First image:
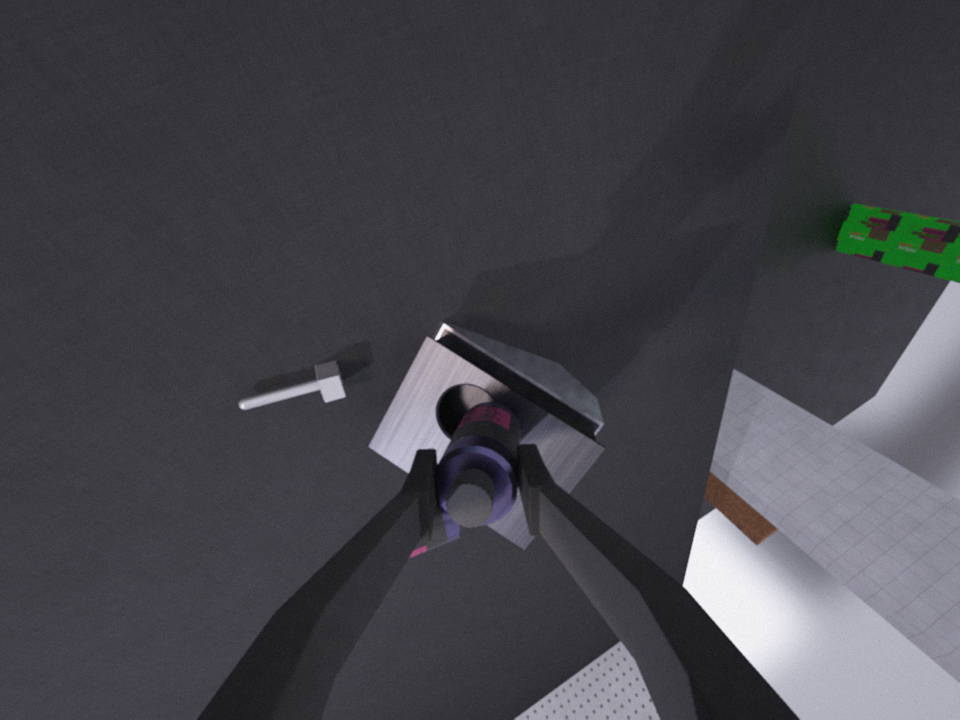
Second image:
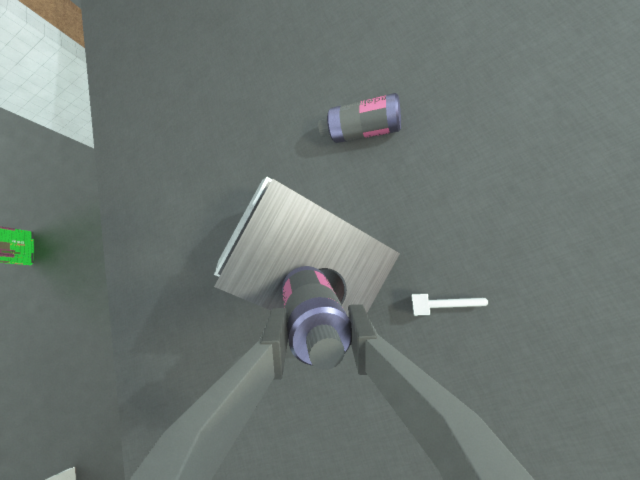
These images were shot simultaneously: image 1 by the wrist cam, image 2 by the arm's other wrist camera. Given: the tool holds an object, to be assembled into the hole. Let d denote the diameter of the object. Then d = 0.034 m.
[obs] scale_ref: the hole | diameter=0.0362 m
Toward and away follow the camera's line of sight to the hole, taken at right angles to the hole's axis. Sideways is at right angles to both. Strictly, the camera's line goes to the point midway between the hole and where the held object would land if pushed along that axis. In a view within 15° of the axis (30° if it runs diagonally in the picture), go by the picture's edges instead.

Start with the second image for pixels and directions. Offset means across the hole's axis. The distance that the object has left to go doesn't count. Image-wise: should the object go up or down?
Down

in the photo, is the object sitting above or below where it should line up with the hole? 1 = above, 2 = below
1

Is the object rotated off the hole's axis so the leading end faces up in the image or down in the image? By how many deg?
4 degrees up

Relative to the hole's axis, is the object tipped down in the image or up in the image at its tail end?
Down

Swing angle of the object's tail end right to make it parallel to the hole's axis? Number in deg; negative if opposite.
5

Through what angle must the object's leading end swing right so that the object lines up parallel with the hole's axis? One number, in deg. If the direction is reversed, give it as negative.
-5
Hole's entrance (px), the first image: (467, 415)
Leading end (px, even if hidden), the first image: (490, 429)
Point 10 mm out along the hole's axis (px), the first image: (462, 422)
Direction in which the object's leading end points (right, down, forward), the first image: [0.13, -0.16, 0.98]
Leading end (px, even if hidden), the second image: (305, 287)
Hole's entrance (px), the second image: (322, 292)
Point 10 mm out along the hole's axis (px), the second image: (326, 297)
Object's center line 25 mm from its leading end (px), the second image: (310, 302)
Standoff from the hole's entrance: 1.9 mm
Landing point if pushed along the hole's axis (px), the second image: (304, 286)
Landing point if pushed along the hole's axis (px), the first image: (491, 428)

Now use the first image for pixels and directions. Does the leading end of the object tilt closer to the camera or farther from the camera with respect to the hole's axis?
Farther

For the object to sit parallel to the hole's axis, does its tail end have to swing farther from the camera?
Yes
